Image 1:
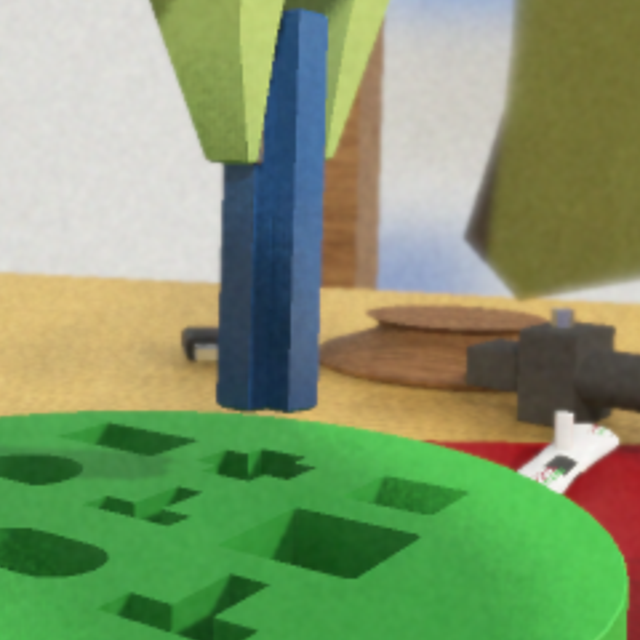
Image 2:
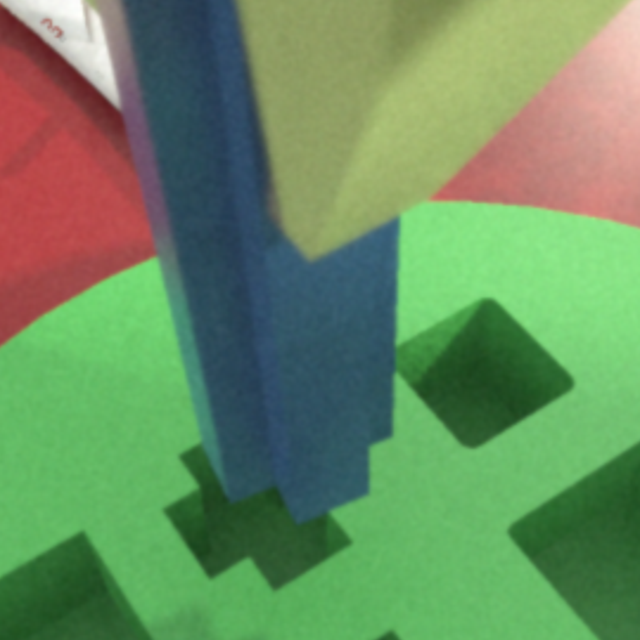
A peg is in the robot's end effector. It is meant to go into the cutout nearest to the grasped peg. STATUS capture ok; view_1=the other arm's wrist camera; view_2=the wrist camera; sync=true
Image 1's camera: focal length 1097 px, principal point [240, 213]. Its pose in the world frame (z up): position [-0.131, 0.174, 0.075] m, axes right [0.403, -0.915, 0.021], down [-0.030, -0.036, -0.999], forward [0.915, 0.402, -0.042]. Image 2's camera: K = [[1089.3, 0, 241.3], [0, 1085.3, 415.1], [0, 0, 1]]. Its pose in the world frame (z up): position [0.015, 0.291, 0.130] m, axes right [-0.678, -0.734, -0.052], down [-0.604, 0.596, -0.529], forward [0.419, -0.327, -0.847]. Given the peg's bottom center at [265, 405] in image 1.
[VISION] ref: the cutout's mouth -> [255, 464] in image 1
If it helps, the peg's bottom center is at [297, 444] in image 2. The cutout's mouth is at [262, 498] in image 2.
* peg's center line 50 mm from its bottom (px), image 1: [273, 138]
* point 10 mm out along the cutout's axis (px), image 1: [256, 412]
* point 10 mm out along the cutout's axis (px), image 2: [259, 454]
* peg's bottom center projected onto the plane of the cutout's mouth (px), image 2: [298, 497]
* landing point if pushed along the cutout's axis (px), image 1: [264, 469]
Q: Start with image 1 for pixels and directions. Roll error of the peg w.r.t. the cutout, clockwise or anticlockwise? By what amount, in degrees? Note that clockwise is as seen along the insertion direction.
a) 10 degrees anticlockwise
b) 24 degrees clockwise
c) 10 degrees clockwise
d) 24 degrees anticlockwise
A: c
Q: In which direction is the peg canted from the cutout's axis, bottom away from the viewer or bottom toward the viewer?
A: toward
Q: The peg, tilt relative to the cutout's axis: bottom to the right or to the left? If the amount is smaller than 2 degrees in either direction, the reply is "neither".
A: neither
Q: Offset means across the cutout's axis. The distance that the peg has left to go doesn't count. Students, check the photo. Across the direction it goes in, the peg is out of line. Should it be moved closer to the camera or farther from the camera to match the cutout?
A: Farther
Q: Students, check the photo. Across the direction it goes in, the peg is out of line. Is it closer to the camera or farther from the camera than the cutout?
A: Closer
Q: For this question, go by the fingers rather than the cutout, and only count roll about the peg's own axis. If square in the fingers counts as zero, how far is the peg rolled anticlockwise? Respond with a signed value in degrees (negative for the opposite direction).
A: -10
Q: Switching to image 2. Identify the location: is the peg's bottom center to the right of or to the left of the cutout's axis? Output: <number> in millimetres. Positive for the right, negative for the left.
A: 4.0
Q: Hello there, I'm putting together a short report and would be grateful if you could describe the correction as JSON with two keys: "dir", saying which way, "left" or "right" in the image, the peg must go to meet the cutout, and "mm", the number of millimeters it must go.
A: {"dir": "left", "mm": 4.0}
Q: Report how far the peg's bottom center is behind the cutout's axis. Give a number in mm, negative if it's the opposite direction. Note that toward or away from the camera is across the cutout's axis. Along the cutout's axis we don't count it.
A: -0.1
